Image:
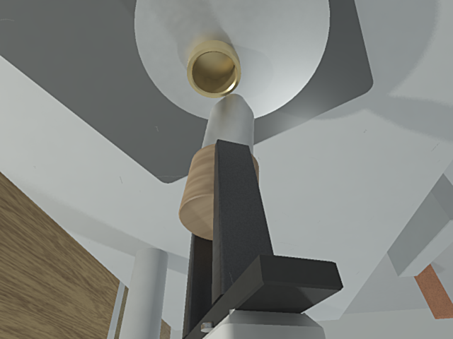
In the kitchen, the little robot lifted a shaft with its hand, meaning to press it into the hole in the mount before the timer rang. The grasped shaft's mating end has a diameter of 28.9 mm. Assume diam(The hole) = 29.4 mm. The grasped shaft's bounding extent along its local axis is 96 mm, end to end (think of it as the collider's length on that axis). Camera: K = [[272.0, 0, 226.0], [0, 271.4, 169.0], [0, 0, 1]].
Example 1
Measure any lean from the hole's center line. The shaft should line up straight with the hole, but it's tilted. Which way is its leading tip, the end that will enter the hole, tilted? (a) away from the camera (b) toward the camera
a
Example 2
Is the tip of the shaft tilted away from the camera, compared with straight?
Yes
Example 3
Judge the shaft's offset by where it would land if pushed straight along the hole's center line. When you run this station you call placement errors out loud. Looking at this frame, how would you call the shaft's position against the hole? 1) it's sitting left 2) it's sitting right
2
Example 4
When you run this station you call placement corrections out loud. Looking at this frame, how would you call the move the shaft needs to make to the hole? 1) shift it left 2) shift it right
1
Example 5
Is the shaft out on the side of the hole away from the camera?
Yes
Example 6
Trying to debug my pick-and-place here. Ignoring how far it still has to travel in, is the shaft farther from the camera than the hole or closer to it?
Farther
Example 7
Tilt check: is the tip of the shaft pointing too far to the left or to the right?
right
